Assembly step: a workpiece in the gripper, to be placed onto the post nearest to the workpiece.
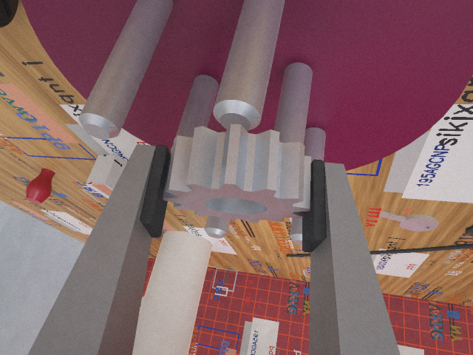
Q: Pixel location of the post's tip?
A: (235, 123)

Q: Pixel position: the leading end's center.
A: (240, 157)

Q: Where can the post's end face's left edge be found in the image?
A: (219, 119)

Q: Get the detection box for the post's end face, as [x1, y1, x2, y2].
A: [219, 113, 250, 132]

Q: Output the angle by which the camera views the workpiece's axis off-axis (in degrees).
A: 67 deg

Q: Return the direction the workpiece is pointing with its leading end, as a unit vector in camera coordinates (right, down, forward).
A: [0.09, -0.94, 0.33]

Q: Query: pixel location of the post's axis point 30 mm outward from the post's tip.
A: (203, 253)

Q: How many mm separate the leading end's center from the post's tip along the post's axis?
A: 8 mm

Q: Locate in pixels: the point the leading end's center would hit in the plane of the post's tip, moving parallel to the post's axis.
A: (247, 127)

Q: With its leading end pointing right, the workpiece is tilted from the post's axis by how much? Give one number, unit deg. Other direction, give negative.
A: -7

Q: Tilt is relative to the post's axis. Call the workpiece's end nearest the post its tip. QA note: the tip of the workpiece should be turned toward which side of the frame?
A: Right

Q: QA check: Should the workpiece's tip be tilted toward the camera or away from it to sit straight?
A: The tip should be tilted 7° away from the camera.

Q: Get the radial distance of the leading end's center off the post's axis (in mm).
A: 3 mm
